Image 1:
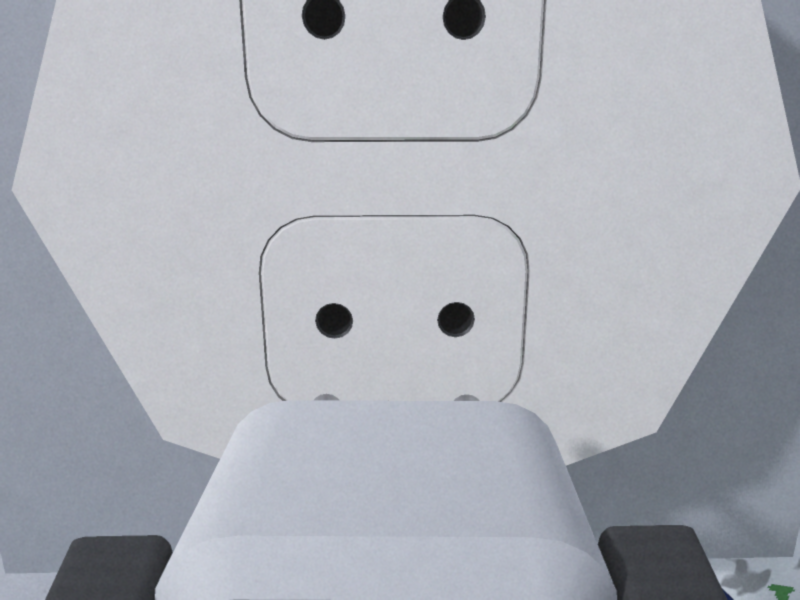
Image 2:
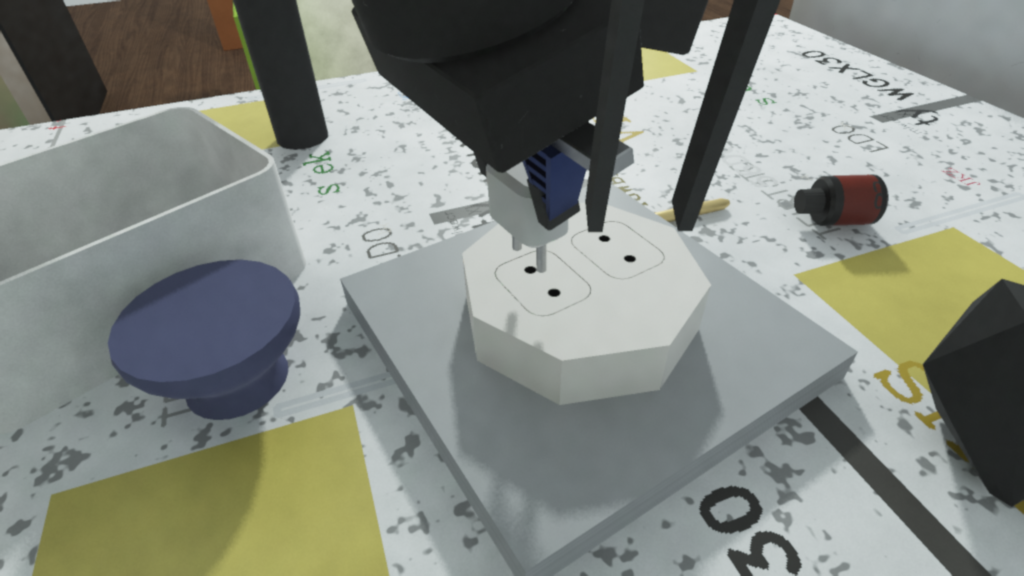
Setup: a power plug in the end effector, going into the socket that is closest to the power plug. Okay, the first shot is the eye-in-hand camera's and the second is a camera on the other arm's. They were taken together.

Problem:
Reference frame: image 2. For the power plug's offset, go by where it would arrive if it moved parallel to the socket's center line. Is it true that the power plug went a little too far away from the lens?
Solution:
No

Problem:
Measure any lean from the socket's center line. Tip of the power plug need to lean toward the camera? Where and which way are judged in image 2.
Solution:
No

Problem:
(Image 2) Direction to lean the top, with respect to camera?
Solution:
Toward the camera.

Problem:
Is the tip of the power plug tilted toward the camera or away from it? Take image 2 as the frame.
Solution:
toward

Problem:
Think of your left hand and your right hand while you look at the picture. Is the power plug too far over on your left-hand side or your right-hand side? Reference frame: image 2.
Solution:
It's too far over on the left-hand side.
